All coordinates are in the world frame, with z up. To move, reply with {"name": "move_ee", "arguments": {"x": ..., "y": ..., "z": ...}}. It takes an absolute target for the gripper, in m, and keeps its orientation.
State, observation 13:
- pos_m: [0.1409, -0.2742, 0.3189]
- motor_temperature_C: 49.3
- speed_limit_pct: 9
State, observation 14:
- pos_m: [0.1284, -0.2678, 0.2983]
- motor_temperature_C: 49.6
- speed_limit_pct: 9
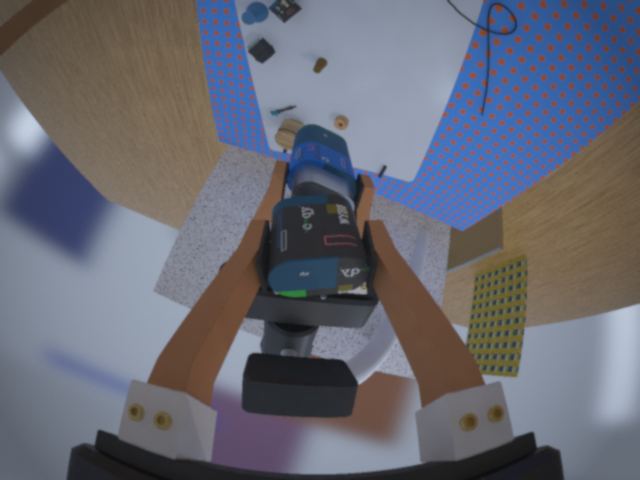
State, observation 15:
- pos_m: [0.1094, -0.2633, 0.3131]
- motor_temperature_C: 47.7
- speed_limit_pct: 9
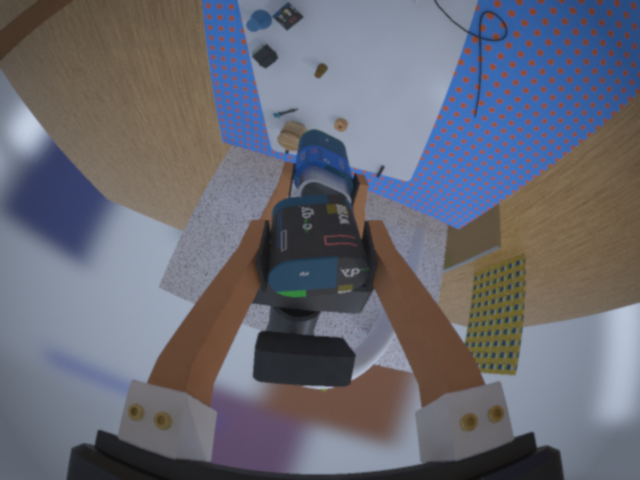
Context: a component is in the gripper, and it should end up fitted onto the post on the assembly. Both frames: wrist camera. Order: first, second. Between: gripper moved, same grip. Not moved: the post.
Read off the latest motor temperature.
47.7 C
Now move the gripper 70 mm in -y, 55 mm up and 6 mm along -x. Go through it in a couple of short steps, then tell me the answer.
Now at [0.1094, -0.2633, 0.3131]
Move by [-0.0060, -0.0700, 0.0550]
x: 0.1094 - 0.0060 = 0.1034
y: -0.2633 - 0.0700 = -0.3333
z: 0.3131 + 0.0550 = 0.3681
Answer: {"name": "move_ee", "arguments": {"x": 0.1034, "y": -0.3333, "z": 0.3681}}
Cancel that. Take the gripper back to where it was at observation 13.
{"name": "move_ee", "arguments": {"x": 0.1409, "y": -0.2742, "z": 0.3189}}
